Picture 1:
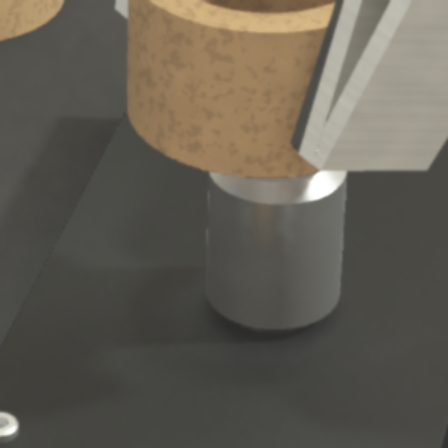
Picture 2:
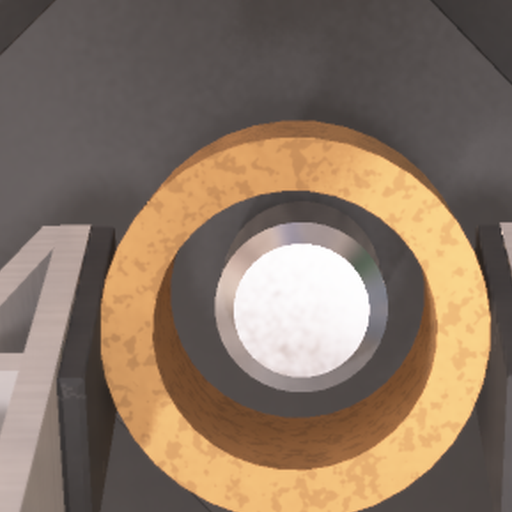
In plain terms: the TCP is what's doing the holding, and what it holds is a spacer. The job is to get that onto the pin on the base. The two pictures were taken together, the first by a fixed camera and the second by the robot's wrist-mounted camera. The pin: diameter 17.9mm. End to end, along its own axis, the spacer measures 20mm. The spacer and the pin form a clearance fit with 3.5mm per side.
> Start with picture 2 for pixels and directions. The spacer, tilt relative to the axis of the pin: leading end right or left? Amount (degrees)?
0°

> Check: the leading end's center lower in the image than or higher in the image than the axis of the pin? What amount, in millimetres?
higher, 3.1 mm

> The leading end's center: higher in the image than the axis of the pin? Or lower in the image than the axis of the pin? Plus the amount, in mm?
higher, 3.1 mm

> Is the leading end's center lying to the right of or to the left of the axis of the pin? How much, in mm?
left, 0.4 mm

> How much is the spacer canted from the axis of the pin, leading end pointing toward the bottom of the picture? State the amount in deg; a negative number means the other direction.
0
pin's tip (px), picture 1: (277, 154)
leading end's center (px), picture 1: (261, 107)
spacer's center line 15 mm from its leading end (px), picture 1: (265, 2)
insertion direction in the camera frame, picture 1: [0.05, 0.80, 0.60]
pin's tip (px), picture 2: (301, 310)
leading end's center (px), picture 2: (297, 293)
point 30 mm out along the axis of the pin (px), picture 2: (300, 368)
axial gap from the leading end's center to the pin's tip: 8.2 mm
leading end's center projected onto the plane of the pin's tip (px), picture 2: (297, 281)
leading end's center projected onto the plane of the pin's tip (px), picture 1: (259, 161)

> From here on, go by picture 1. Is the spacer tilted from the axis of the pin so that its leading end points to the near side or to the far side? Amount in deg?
0°
